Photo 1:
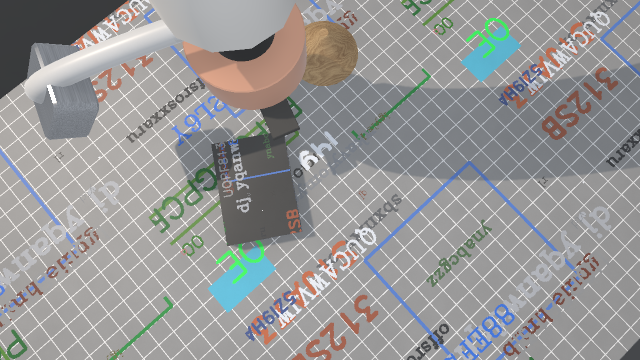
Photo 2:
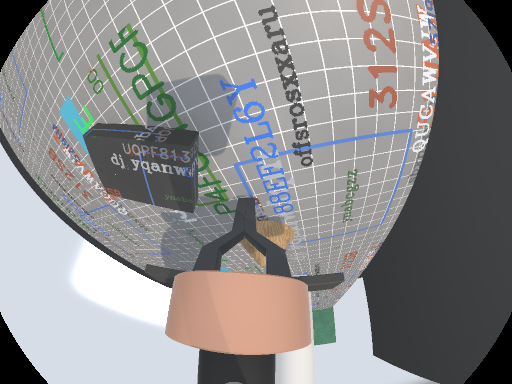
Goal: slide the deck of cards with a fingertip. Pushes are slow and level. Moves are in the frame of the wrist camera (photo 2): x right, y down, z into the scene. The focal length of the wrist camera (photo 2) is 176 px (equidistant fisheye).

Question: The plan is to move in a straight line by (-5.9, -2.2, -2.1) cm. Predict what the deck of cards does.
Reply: It slides along with almost no turn.

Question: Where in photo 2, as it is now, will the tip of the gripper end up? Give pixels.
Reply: (167, 173)

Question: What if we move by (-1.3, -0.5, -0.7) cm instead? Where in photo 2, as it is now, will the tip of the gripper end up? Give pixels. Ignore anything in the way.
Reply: (228, 196)

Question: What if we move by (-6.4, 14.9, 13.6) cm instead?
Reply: (215, 281)

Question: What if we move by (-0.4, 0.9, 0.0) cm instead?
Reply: (242, 213)
